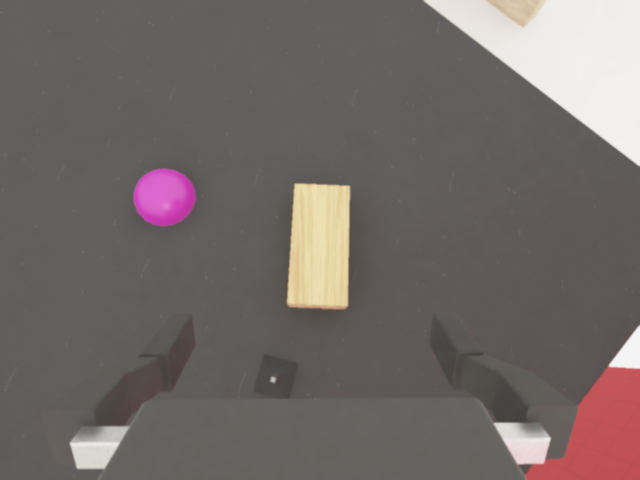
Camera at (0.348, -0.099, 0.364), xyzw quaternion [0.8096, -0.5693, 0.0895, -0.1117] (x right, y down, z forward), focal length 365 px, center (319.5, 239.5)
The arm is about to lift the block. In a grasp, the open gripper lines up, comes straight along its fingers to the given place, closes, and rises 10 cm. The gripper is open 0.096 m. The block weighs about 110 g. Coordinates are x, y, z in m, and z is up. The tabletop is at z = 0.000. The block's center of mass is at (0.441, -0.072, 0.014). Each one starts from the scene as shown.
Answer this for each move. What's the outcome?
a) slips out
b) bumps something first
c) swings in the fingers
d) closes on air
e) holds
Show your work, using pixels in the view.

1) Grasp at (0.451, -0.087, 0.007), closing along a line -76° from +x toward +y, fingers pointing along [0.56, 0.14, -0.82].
Open fingertips: (289, 239) and (384, 248)
Their height above the table: 0.007 m
Way in: clear.
The fingers overlap it by 0.030 m from their tips.
Width at the pads: 0.054 m
Once gripped, the pads press on it head-on.
Weight: about 110 g
Center of mass: (319, 245)
The pads can hold that.
Answer: e

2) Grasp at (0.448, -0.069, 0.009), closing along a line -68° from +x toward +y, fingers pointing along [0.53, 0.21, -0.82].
Open fingertips: (271, 242) and (365, 239)
Their height above the table: 0.009 m
Way in: clear.
The fingers overlap it by 0.029 m from their tips.
Width at the pads: 0.056 m
Once gripped, the pads press on it head-on.
Weight: about 110 g
Center of mass: (319, 245)
The pads can hold that.
Answer: e
